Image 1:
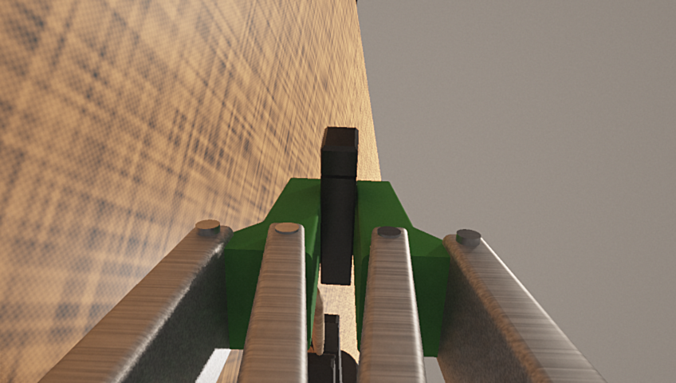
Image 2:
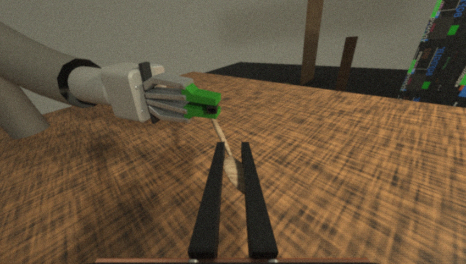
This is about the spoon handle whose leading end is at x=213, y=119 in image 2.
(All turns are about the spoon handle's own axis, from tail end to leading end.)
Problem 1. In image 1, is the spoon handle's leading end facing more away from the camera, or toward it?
toward
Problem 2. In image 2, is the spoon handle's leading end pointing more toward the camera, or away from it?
away
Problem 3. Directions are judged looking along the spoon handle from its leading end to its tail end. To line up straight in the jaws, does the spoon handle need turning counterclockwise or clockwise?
clockwise
